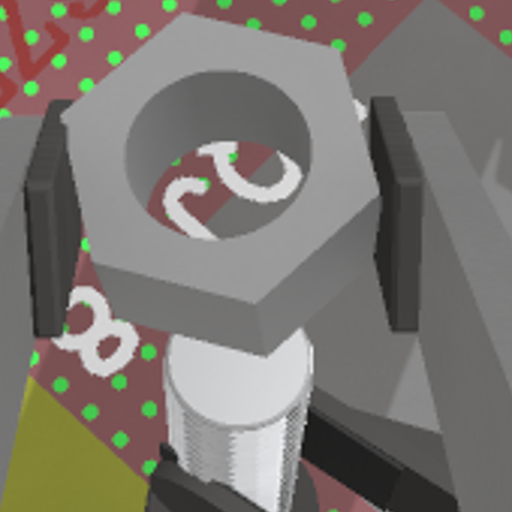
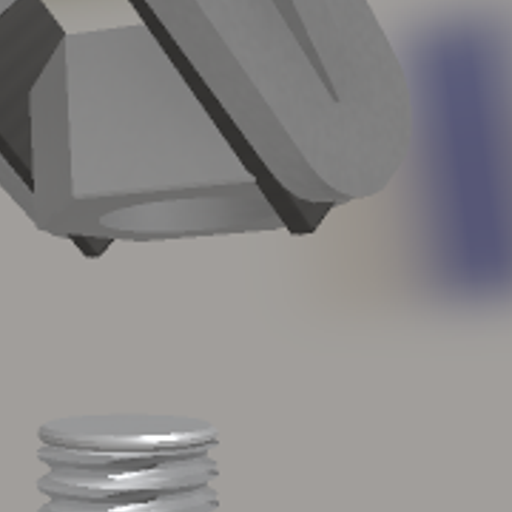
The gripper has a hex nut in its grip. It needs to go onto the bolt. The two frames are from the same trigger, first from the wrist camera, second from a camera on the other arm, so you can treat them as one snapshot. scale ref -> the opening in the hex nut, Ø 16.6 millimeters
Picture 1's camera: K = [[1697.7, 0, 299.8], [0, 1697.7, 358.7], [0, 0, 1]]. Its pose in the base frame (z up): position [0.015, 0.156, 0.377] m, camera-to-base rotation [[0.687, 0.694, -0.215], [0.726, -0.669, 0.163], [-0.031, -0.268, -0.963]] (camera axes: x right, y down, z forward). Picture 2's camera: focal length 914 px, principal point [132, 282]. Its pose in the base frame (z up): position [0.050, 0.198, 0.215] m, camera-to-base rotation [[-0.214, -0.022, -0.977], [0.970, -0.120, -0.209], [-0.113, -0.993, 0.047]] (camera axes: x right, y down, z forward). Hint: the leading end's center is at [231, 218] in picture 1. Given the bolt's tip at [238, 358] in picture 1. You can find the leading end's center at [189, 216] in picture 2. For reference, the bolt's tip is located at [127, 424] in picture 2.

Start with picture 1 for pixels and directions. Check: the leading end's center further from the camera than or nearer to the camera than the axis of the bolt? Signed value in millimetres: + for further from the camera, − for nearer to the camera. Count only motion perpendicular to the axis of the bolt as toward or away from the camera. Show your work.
Picture 1: leading end at [231, 218], bolt at [238, 358]
Picture 2: leading end at [189, 216], bolt at [127, 424]
Let g be the gap along the axis, d the offset away from picture 1's camera, and s the offset to the right in picture 1
s ≈ -1.2 mm
In picture 1 it looks 13.4 mm out along the axis: 0.35 g + 0.94 d + 0.01 s = 13.4
In picture 2 it looks 18.9 mm out along the axis: 0.99 g + 0.07 d - 0.11 s = 18.9
Solving: g = 18.4 mm, d = 7.4 mm
Answer: 7.4
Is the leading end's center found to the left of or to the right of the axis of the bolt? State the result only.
Left
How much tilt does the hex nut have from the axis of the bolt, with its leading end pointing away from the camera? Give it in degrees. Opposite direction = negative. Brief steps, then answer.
If it were straight, the hex nut would be seen about 25° from end-on
It's seen about 25° from end-on
Its tail end leans 25 - 25 = 0°
Answer: 0
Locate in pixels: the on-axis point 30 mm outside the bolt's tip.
[243, 240]
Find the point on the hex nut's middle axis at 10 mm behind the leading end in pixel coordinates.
[221, 171]
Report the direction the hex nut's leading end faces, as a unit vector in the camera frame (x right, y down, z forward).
[0.05, 0.34, 0.94]
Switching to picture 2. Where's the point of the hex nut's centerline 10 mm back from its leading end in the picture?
[182, 110]
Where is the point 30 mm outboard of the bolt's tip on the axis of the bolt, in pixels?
[127, 76]
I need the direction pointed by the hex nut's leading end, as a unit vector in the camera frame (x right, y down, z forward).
[0.06, 0.99, -0.11]
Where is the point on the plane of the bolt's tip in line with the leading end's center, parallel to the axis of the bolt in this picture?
[189, 416]
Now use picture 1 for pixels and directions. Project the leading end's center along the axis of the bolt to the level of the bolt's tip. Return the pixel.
[229, 291]
